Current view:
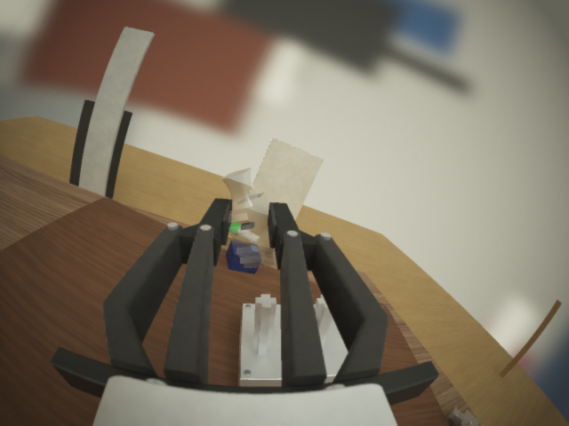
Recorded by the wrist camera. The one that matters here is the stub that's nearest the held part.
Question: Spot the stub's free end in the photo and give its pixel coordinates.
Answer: (266, 300)
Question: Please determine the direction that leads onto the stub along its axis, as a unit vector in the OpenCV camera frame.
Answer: [-0.11, 0.94, 0.33]
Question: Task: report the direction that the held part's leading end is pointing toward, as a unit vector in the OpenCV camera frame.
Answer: [0.25, 0.91, 0.34]
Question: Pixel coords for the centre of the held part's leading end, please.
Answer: (264, 257)
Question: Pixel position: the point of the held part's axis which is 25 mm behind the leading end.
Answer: (252, 222)
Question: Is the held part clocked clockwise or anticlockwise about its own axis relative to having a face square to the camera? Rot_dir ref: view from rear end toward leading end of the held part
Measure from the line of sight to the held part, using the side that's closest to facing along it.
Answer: Clockwise
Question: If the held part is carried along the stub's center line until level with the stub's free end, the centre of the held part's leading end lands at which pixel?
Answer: (261, 295)
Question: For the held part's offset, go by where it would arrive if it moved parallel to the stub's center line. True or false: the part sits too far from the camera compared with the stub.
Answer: True
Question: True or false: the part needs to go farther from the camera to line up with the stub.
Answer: False
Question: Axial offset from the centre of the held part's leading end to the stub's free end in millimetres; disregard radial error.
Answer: 30.8 mm
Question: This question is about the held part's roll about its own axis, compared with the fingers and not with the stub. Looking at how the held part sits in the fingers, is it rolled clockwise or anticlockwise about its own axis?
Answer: Clockwise
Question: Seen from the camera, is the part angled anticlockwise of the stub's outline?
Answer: No
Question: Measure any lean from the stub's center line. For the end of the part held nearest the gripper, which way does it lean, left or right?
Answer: left
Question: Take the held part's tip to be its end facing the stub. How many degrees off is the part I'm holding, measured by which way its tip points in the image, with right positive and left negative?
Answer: 21°
